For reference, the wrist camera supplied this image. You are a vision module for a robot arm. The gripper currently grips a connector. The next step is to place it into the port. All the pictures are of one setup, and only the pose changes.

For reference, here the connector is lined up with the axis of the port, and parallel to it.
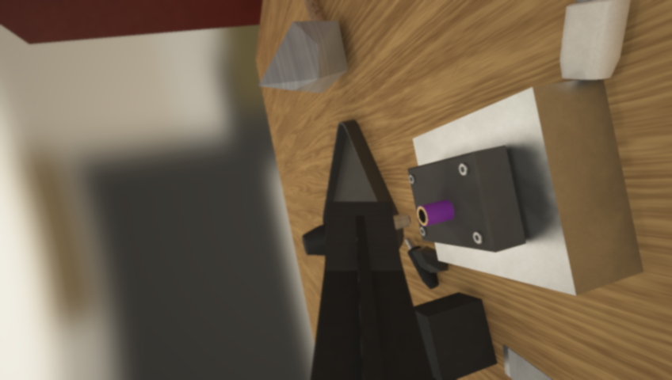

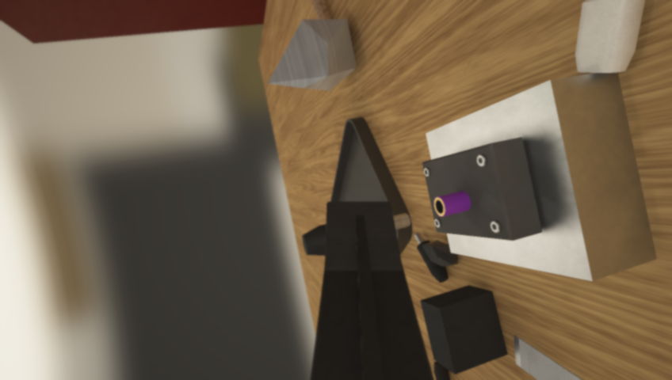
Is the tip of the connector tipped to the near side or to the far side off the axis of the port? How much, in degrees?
0°

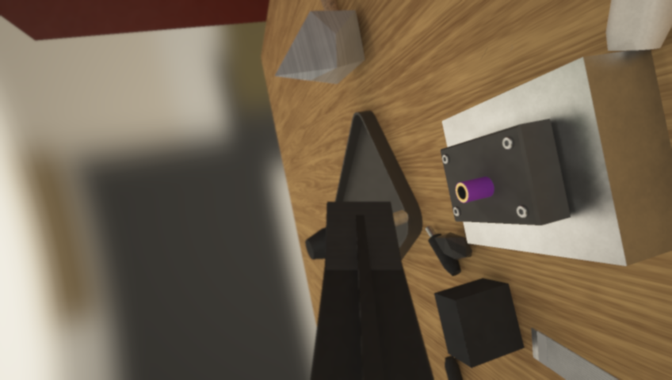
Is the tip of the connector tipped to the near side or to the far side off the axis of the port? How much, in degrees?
8° to the far side

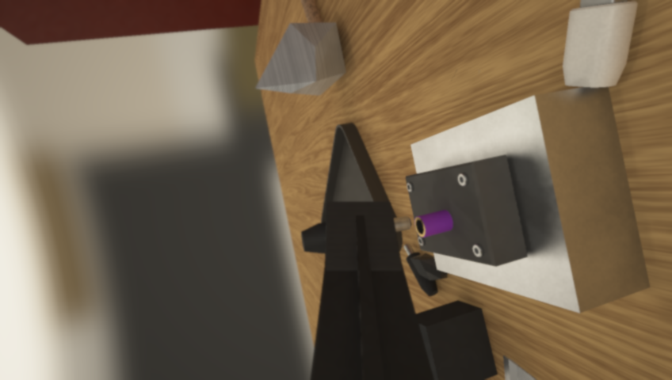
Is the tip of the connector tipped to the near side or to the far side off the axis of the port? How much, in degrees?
3° to the near side

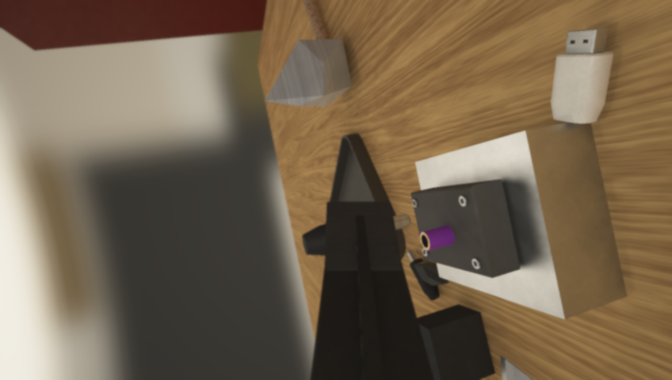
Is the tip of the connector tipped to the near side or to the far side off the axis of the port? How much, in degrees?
0°
